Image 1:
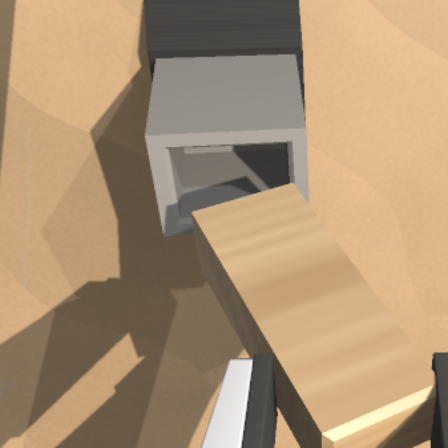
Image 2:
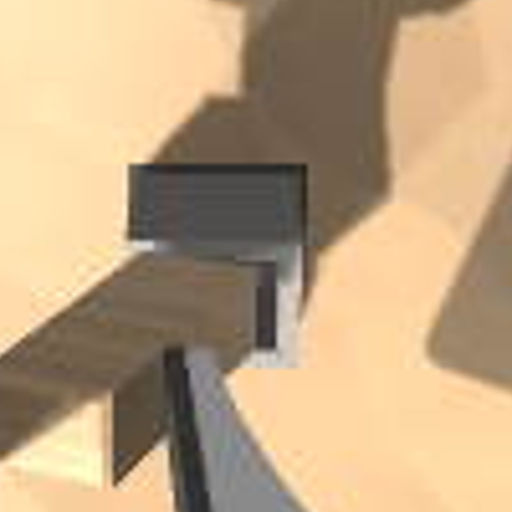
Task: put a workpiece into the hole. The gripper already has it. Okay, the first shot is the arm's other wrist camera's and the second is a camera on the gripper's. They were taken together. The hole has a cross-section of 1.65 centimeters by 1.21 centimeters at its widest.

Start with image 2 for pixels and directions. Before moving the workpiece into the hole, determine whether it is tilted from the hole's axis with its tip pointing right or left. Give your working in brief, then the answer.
Tip at [202, 296]
30 mm back along its center line: [94, 388]
If it were straight, that would be at [192, 416]
The difference has a component of 100.7 px left
At about 9.33 px/mm, that's 100.7 / 9.33 = 10.8 mm
Its rear end leans asin(10.8 / 30) = 21° that way, so its tip points right
=> Right
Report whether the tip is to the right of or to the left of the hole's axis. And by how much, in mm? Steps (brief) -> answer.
Tip at [202, 296], hole at [212, 306]
Gap along the axis ≈ 4.7 mm
Pushed straight in, it lands at [203, 280]
Its miss has a component of 11.1 px left
Scale that way ≈ 8.0 px/mm
Offset = 11.1 / 8.0 = 1.4 mm
=> Left, 1.4 mm
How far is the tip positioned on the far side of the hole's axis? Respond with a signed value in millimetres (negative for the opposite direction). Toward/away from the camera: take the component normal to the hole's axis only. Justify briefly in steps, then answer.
Image 2: tip at [202, 296], hole at [212, 306]
Image 1: tip at [243, 221], hole at [232, 183]
Let g be the gap along the axis, d the offset away from image 2's camera, and s the offset to the right in image 2
s ≈ -1.4 mm
In image 2 it looks -1.0 mm out along the axis: 0.43 g + 0.9 d + 0.01 s = -1.0
In image 1 it looks 5.4 mm out along the axis: 0.57 g - 0.82 d + 0.02 s = 5.4
Solving: g = 4.7 mm, d = -3.3 mm
=> -3.3
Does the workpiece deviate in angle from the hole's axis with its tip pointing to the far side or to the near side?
Far side
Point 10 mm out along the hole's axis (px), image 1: [233, 225]
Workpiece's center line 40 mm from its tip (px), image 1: [377, 428]
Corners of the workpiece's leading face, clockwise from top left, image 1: [196, 211], [284, 185], [286, 230], [202, 257]
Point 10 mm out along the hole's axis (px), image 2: [210, 341]
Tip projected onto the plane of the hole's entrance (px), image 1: [243, 202]
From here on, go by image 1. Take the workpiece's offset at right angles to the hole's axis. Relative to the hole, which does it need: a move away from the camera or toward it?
toward
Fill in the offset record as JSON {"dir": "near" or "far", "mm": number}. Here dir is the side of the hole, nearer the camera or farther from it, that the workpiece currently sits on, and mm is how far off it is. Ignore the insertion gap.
{"dir": "far", "mm": 3.4}
